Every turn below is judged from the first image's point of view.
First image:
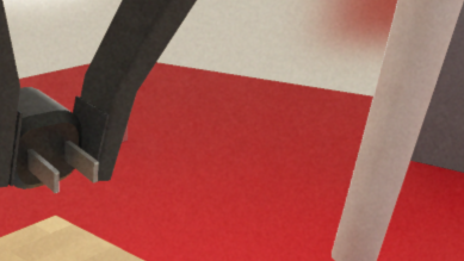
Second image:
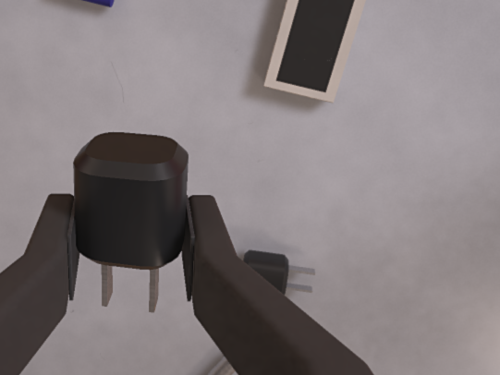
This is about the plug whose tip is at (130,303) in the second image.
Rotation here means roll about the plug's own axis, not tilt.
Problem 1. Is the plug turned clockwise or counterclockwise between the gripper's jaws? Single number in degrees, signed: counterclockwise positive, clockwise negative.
+11.1
